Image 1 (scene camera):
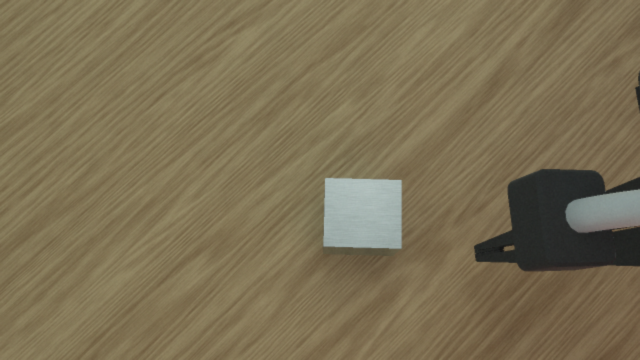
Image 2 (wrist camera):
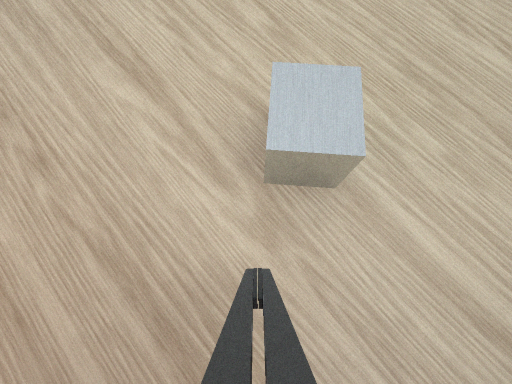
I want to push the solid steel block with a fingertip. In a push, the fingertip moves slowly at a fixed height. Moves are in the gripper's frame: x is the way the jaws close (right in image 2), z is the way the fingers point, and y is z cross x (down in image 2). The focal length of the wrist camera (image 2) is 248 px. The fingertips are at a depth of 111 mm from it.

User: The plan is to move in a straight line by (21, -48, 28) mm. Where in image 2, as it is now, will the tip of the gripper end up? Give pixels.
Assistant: (298, 158)

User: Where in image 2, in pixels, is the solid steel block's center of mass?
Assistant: (306, 131)

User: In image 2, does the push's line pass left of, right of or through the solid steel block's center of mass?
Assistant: Through it

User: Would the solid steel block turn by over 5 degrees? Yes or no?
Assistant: No

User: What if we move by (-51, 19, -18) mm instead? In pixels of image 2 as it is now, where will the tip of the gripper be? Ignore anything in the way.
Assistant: (130, 341)

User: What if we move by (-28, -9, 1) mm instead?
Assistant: (195, 253)
